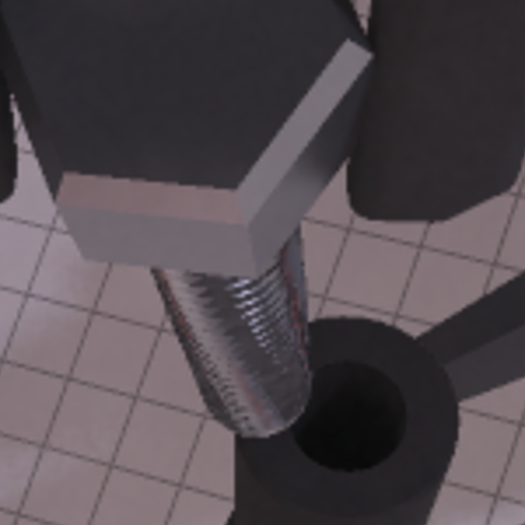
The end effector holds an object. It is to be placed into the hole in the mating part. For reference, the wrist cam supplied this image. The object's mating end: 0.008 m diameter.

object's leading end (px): [257, 382]
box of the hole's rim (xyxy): [288, 361, 407, 471]
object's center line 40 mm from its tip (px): [172, 26]
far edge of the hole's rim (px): [353, 361]
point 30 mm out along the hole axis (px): [414, 73]
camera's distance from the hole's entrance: 8.7 cm
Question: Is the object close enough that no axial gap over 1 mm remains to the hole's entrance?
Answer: yes
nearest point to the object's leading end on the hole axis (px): [349, 408]
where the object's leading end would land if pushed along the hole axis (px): [257, 389]
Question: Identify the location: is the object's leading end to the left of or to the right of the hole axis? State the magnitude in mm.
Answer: left, 6.6 mm
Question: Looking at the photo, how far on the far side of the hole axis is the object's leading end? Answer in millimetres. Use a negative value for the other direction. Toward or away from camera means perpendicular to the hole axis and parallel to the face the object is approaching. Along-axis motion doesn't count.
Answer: +1.2
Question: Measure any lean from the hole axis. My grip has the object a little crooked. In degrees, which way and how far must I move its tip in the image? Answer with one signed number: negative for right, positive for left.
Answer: 4°
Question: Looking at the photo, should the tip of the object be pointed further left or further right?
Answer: It should be pointed further left.
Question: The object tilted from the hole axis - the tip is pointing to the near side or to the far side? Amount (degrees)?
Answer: far side, 14°
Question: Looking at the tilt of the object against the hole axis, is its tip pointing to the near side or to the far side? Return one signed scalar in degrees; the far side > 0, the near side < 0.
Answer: +14
